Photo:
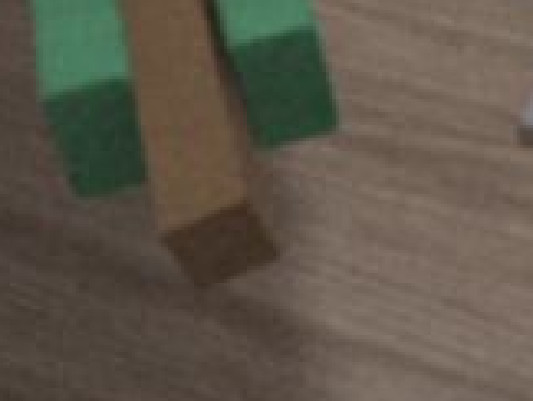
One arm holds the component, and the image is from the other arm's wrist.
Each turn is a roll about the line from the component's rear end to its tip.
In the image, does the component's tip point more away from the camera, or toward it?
toward
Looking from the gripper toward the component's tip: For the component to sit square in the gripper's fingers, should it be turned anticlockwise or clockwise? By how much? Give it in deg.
anticlockwise, 11°
